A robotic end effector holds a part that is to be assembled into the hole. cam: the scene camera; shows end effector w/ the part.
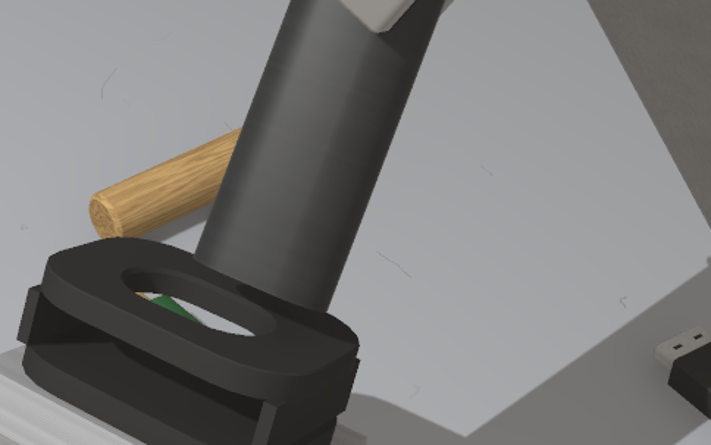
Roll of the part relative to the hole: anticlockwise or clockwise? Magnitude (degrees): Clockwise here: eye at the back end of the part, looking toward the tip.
4° anticlockwise

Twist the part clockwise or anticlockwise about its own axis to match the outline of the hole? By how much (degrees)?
4° clockwise

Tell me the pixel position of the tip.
[259, 284]

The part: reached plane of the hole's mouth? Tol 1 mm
No

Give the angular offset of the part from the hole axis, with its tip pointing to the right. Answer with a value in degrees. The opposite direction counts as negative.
-5

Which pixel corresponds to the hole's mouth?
[198, 299]

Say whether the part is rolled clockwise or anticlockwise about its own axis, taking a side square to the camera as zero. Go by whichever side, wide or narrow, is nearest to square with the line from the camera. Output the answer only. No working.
Clockwise

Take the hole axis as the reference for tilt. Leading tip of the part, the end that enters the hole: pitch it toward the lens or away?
Away

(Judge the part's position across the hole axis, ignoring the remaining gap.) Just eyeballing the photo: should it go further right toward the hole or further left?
It should go further left.

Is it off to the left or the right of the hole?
right

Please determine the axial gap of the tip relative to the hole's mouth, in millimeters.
7

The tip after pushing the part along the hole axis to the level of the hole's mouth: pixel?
[250, 313]
